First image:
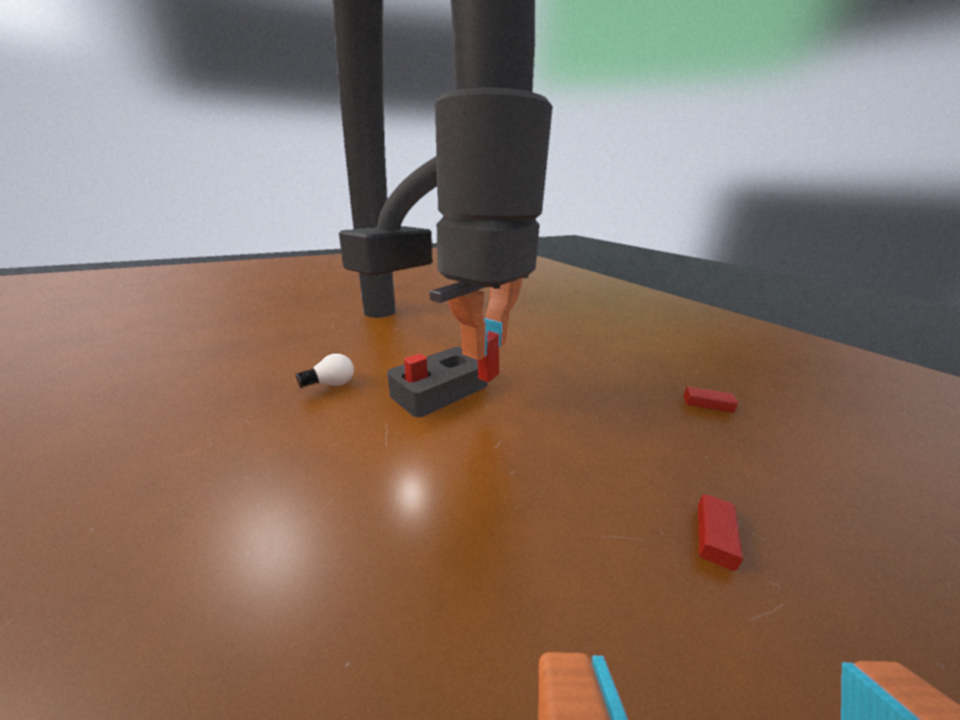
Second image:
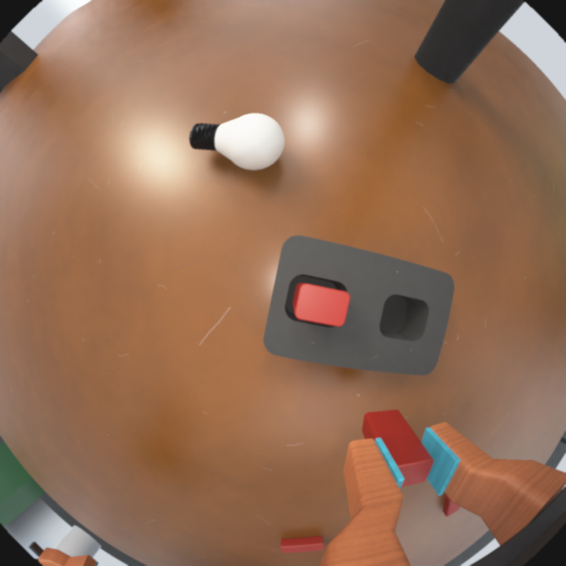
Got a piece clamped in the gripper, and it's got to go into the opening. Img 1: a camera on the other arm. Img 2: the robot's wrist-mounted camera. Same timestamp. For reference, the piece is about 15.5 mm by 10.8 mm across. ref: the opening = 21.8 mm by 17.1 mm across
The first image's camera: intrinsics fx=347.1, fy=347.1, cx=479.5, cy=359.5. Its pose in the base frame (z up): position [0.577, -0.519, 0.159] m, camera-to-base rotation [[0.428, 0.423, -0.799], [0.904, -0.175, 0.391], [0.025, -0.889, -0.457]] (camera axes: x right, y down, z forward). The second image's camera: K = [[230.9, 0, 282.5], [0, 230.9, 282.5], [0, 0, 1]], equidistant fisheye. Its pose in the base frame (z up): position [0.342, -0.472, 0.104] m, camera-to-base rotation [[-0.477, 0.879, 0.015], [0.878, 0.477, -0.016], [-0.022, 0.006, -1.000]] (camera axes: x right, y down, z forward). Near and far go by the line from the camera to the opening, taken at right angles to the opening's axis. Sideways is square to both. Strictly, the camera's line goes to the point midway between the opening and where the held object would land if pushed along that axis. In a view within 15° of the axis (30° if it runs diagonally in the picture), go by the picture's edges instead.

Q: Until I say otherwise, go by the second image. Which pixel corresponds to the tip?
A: [380, 421]

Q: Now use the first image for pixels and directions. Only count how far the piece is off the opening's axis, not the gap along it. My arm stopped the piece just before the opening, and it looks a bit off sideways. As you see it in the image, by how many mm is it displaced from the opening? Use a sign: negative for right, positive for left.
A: -29 mm

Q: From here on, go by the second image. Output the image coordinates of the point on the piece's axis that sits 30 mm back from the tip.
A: [404, 467]

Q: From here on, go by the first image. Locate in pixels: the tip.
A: [489, 375]

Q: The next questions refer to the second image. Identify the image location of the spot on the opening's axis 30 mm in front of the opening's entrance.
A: [453, 333]

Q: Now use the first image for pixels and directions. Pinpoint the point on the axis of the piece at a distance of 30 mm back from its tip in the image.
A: [487, 340]

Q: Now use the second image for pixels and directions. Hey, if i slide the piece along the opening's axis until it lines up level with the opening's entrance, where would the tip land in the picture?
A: [376, 415]

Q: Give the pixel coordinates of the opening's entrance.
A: [405, 318]

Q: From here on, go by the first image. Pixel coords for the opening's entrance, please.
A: [453, 361]

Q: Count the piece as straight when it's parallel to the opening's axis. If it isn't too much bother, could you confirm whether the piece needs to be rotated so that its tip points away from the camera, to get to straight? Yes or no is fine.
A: No

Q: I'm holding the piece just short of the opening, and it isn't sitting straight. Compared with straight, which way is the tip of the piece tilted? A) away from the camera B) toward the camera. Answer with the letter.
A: A

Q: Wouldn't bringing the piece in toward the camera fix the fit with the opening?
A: No

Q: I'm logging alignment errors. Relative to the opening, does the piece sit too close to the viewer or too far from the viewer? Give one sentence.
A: It sits too close to the viewer.

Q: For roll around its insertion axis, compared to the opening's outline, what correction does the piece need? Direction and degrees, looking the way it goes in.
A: Clockwise 11°

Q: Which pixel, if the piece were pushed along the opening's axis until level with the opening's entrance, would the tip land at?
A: [488, 381]

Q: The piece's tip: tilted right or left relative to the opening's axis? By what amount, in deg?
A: right, 4 degrees

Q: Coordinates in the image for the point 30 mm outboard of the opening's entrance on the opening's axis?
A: [453, 328]
